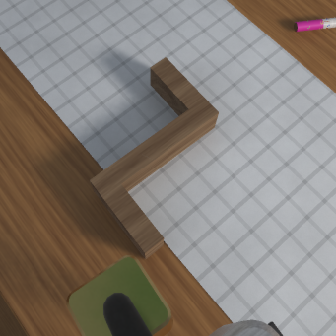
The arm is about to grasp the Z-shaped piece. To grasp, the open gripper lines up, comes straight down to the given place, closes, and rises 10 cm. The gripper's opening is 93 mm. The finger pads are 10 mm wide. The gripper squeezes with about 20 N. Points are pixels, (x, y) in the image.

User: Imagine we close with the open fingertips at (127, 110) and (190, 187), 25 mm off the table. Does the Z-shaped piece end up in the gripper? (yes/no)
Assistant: yes
